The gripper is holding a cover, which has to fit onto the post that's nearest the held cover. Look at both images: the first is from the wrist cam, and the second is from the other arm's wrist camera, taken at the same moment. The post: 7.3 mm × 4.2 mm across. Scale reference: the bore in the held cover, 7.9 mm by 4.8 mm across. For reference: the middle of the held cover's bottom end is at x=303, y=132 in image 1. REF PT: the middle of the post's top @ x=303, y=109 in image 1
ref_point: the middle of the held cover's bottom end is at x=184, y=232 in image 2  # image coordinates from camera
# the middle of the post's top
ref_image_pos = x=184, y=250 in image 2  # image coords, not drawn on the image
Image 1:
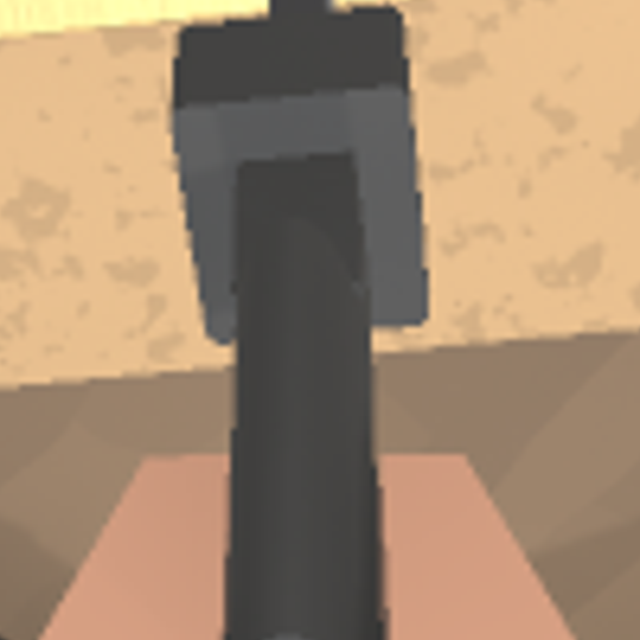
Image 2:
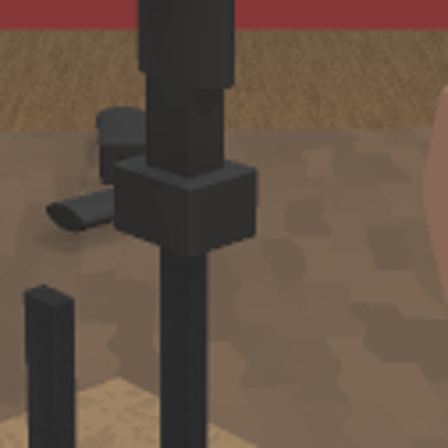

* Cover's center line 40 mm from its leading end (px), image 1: x=305, y=519
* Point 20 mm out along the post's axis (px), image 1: x=304, y=278
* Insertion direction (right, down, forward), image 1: [-0.01, -0.64, 0.77]
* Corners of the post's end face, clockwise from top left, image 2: x=158, y=247, x=177, y=240, x=210, y=253, x=190, y=259
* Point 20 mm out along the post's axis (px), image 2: x=184, y=126
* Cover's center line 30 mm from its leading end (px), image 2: x=184, y=42
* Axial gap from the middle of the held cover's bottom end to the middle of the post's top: 2.9 mm
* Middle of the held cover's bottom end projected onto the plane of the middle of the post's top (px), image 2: x=184, y=250
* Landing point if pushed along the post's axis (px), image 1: x=303, y=109
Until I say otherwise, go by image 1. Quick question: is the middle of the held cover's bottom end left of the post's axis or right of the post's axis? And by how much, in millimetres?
0.0 mm
